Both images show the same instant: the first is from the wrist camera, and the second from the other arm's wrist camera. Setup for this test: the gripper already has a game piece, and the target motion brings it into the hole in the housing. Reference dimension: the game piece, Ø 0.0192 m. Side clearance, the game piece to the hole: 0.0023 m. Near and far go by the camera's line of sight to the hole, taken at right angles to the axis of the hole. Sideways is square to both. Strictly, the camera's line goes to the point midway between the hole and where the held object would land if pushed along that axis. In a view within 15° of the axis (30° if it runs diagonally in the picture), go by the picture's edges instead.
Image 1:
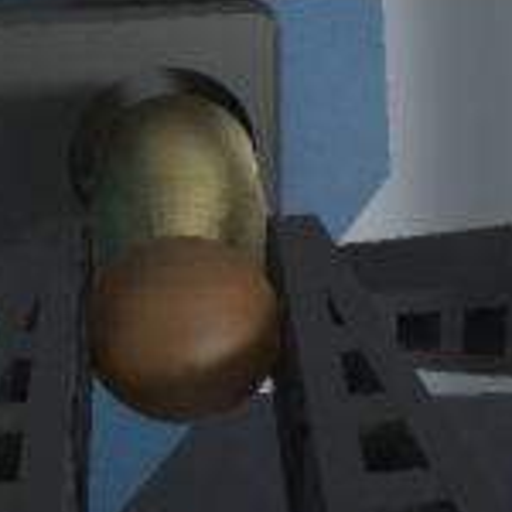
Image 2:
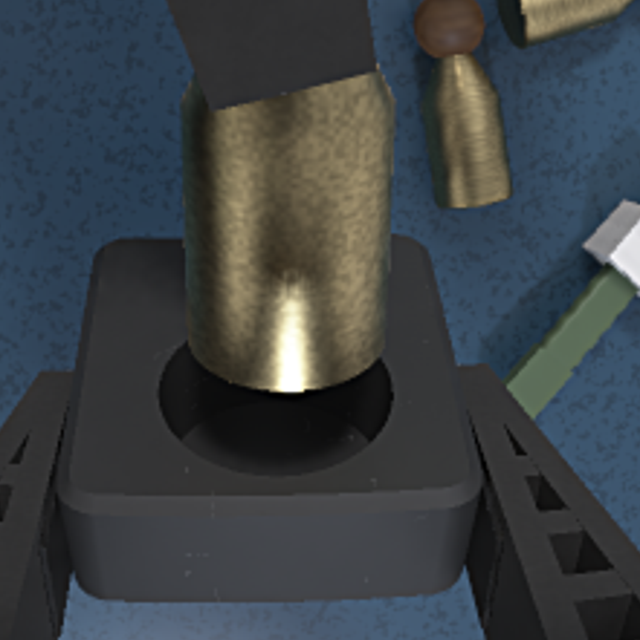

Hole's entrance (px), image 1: (163, 157)
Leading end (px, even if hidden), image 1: (173, 168)
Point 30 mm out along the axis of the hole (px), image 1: (218, 247)
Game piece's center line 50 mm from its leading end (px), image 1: (184, 363)
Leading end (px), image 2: (286, 339)
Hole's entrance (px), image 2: (275, 389)
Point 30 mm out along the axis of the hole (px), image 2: (278, 146)
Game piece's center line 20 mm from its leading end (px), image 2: (287, 154)
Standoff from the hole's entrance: 7 mm
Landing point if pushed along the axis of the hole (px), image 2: (285, 388)
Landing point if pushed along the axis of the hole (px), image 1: (162, 150)
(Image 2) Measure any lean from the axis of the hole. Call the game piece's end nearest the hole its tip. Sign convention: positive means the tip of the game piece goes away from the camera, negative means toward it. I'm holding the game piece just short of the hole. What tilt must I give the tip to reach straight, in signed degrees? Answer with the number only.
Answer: 10
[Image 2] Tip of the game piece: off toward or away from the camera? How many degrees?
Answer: Toward, 10°
